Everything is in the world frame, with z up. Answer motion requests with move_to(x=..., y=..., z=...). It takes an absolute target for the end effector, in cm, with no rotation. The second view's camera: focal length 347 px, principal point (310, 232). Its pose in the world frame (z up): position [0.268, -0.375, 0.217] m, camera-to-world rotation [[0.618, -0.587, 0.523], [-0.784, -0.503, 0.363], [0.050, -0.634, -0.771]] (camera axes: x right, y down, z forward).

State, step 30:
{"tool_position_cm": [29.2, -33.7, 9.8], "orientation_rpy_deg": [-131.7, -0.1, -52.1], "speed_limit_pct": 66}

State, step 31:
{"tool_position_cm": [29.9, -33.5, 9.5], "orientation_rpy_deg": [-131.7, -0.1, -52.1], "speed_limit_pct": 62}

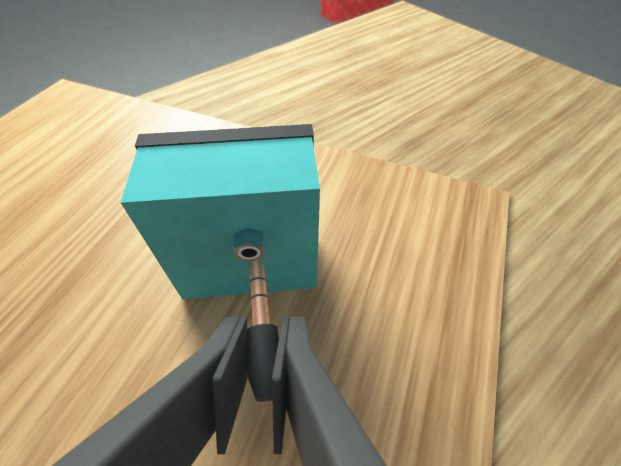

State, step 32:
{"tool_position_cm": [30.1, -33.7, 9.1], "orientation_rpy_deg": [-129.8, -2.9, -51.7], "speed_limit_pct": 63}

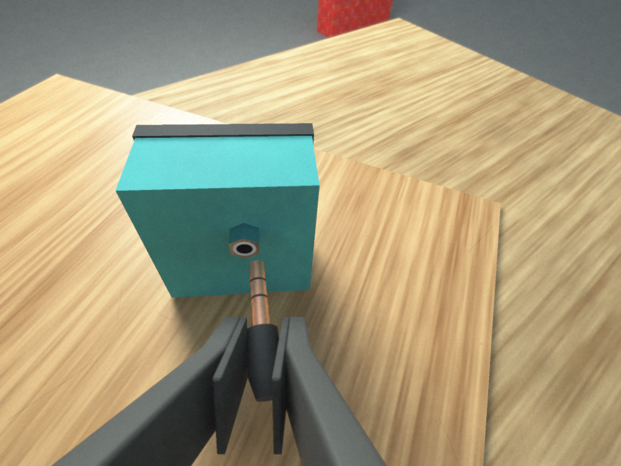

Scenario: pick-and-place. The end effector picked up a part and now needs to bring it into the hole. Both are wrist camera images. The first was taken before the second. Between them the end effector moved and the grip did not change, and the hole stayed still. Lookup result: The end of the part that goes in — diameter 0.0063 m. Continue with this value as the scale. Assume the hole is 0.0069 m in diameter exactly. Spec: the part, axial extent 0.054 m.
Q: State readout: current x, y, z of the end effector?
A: [30.1, -33.7, 9.1]
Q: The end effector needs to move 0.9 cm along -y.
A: move_to(x=30.1, y=-34.6, z=9.1)
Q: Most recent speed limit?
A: 63%
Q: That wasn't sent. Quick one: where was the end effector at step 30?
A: [29.2, -33.7, 9.8]
